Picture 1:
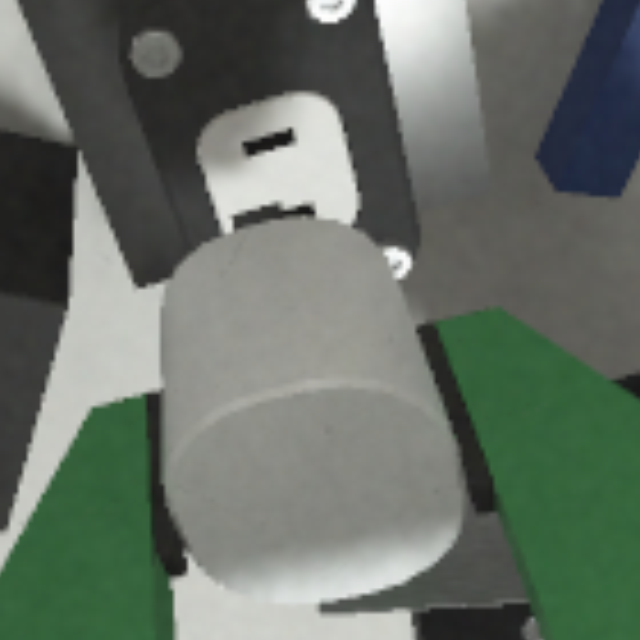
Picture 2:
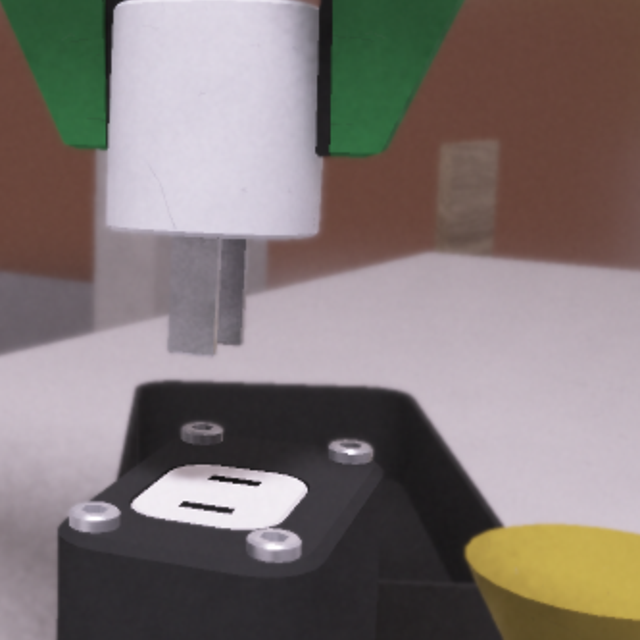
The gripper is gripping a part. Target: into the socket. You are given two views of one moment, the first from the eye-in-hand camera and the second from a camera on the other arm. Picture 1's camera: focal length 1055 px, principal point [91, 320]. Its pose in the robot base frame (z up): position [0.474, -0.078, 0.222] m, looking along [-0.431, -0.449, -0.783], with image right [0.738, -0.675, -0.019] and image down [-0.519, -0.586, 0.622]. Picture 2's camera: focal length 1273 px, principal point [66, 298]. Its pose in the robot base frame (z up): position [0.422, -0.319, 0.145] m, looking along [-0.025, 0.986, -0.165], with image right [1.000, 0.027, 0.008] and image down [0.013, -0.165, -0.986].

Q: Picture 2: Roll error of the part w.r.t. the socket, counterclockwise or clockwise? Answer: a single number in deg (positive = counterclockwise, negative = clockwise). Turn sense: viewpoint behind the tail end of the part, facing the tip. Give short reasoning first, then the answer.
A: Across its tip, its midline runs from [184, 347] to [228, 351]
Matched to the socket, that would run from [184, 347] to [228, 351]
So it's rolled about 0°
So: 0

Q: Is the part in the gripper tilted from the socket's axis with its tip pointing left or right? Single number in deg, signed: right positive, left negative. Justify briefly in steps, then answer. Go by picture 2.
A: Tip at [206, 349]
30 mm back along its center line: [217, 126]
If it were straight, that would be at [212, 125]
The difference has a component of 4.5 px right
At about 7.59 px/mm, that's 4.5 / 7.59 = 0.6 mm
Its tail end leans asin(0.6 / 30) = 1° that way, so its tip points left
So: -1

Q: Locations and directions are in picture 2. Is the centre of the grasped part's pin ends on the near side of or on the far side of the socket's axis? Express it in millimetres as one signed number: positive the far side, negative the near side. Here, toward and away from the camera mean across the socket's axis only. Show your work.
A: Picture 2: tip at [206, 349], socket at [221, 493]
Picture 1: tip at [269, 253], socket at [279, 180]
Let g be the gap along the axis, d the offset away from picture 2's camera, and s the offset to the right in picture 2
s ≈ -2.6 mm
In picture 2 it looks 19.2 mm out along the axis: 0.95 g + 0.31 d = 19.2
In picture 1 it looks 8.8 mm out along the axis: 0.53 g - 0.8 d - 0.29 s = 8.8
Solving: g = 19.3 mm, d = 2.7 mm
So: 2.7

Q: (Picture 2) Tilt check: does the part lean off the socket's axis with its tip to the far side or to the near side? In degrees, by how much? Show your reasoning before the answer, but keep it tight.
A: If it were straight, the part would be seen about 78° from end-on
It's seen about 82° from end-on
Its tail end leans 82 - 78 = 4° to the far side, so its tip points to the near side
So: near side, 4 degrees

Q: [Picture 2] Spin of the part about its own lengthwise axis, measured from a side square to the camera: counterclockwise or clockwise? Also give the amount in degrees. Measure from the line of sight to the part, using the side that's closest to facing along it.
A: clockwise, 18 degrees
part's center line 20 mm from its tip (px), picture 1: [286, 345]
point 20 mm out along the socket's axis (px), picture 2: [225, 349]
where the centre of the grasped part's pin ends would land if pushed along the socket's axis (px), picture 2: [202, 486]
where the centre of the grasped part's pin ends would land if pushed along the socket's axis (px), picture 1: [254, 175]

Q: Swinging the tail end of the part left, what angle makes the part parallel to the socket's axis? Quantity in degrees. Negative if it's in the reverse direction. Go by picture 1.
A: 0
